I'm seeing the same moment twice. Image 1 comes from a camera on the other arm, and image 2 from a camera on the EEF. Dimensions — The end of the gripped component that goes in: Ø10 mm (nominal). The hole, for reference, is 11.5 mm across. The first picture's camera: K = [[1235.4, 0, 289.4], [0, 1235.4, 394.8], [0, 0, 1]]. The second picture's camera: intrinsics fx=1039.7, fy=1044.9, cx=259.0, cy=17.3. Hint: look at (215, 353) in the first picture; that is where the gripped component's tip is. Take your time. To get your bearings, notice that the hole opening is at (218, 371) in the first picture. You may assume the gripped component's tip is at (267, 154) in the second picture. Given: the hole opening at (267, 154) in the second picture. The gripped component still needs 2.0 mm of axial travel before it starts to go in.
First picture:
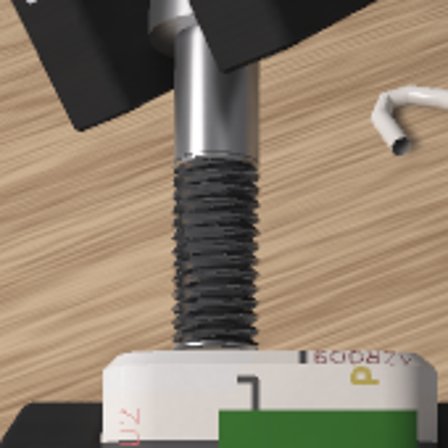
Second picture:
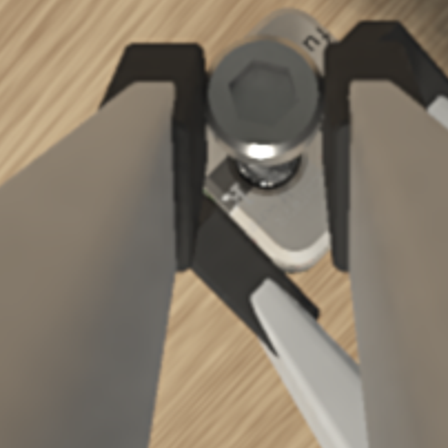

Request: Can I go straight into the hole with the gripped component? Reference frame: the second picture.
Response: Yes. It's lined up and straight, so push it straight in.
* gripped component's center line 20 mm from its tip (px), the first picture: (216, 176)
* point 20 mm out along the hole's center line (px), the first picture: (219, 195)
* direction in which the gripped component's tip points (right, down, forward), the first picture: [0.00, 0.99, -0.11]
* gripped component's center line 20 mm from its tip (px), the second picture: (265, 130)
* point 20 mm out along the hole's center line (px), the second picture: (265, 130)
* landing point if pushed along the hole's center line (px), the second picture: (267, 156)
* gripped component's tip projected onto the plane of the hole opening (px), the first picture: (215, 371)
